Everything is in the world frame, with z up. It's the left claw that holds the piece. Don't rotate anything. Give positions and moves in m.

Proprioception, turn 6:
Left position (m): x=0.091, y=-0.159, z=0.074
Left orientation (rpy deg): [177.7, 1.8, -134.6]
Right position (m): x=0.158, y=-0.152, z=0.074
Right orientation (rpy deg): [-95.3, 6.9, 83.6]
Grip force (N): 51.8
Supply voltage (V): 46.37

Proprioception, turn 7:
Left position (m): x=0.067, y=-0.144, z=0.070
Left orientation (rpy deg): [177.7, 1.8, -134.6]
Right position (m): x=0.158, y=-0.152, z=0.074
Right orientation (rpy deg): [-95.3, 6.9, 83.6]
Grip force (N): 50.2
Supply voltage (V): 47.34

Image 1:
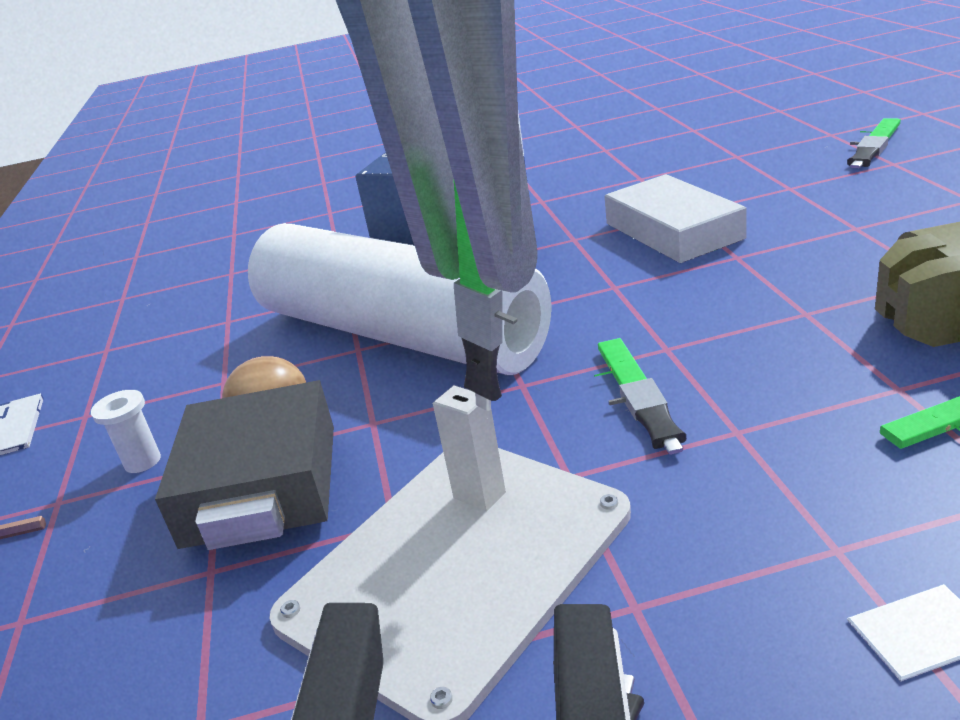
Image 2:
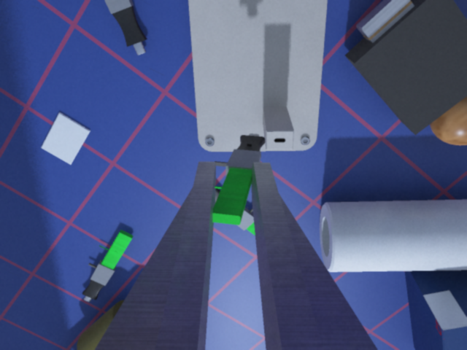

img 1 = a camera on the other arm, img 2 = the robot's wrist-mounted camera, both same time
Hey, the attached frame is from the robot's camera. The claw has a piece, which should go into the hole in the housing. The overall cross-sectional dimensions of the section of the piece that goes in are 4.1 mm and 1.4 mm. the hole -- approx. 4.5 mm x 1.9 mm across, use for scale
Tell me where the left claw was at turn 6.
x=0.091, y=-0.159, z=0.074
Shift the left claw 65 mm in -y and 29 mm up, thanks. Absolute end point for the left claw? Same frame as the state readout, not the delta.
x=0.067, y=-0.209, z=0.099
